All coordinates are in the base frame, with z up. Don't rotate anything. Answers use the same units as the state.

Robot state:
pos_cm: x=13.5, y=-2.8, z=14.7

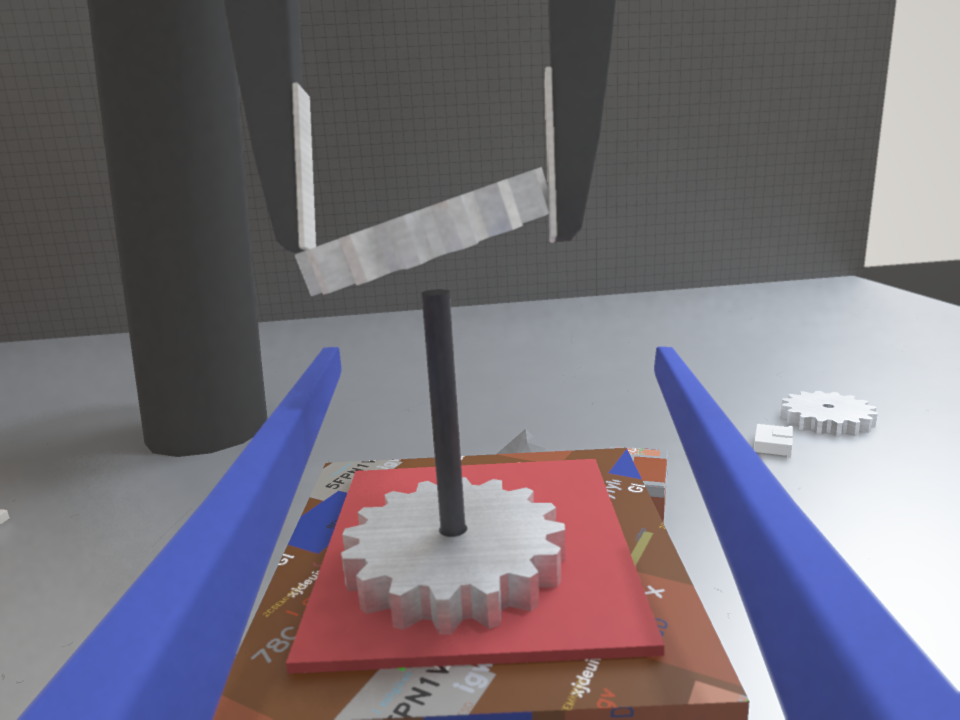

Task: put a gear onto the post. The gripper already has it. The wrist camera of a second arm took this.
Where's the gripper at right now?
x=13.5, y=-2.8, z=14.7
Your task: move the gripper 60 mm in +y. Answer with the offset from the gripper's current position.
x=0.0, y=6.0, z=0.0
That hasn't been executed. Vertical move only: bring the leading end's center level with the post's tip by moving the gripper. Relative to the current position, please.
x=0.0, y=0.0, z=-0.8
